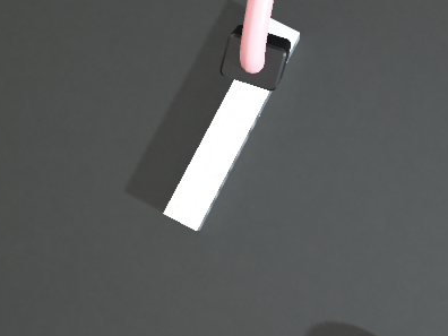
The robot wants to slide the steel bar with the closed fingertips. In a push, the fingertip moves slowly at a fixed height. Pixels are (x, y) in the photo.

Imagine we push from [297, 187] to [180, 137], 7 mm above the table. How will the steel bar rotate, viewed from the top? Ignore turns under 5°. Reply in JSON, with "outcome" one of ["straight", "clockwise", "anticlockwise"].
{"outcome": "clockwise"}
